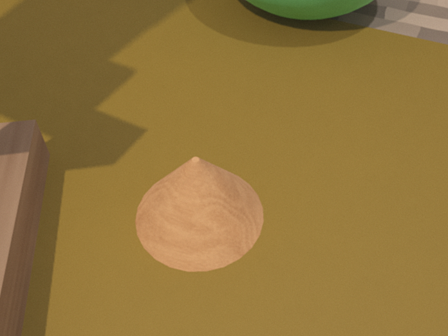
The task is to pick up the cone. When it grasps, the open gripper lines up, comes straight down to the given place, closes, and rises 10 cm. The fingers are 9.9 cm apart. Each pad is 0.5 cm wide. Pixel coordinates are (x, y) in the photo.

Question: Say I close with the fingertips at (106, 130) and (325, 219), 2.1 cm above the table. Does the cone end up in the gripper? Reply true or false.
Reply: false
